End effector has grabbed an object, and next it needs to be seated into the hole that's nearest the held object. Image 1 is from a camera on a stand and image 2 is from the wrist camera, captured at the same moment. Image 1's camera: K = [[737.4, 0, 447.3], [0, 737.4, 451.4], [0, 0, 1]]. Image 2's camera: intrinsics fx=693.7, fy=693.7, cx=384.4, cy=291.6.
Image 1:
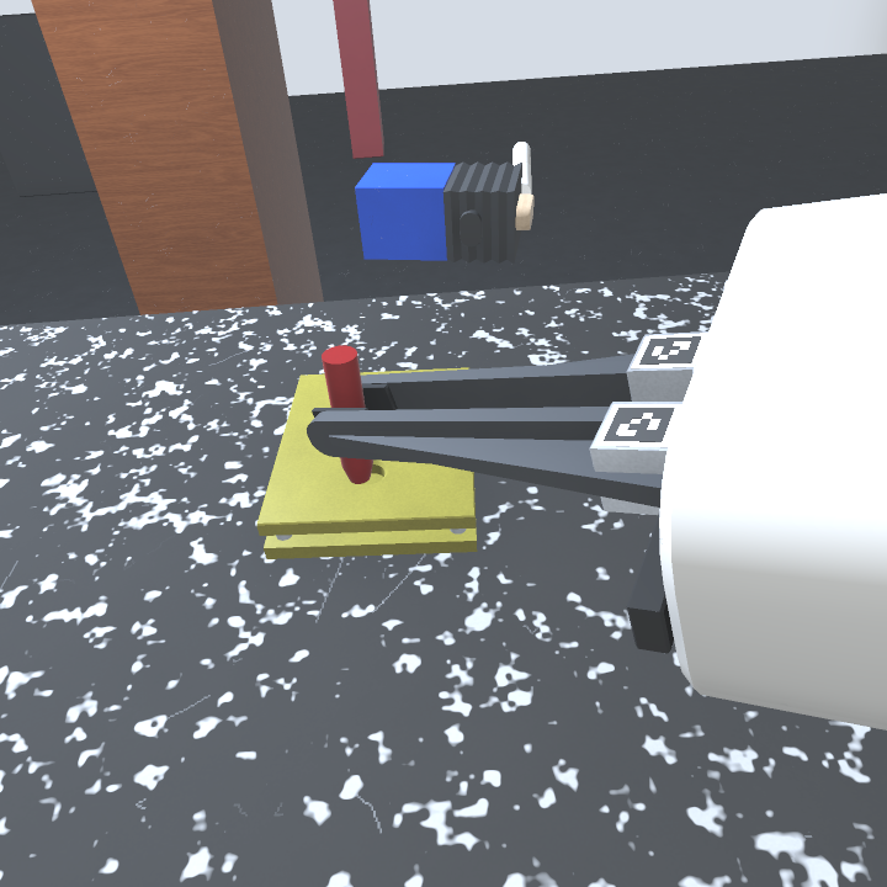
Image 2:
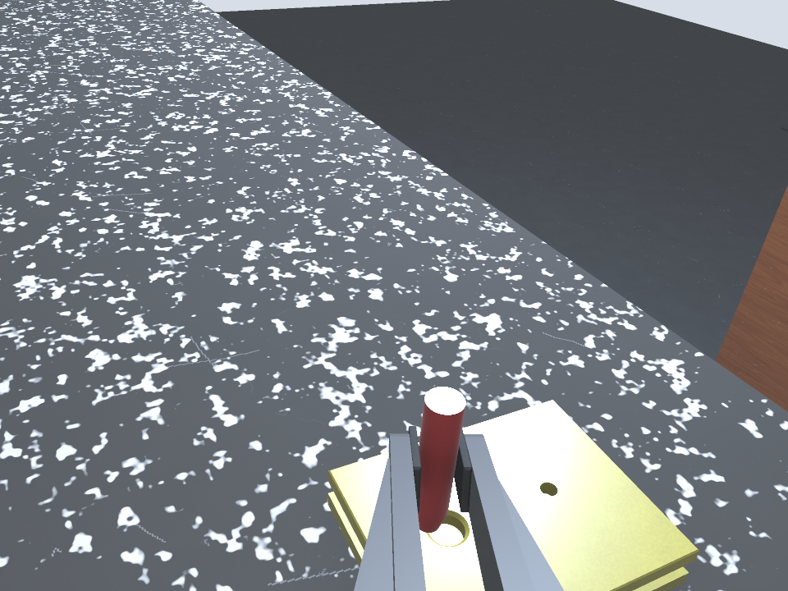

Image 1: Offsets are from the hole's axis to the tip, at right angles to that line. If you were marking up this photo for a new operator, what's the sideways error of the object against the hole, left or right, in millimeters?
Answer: Left, 2.9 mm
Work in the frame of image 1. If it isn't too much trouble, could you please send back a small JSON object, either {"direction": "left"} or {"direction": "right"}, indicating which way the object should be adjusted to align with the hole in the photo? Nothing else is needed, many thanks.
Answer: {"direction": "right"}
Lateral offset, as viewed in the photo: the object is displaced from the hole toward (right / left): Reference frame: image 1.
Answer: Left
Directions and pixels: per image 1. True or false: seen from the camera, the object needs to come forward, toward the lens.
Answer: False
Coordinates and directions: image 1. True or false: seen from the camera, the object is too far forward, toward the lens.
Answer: True
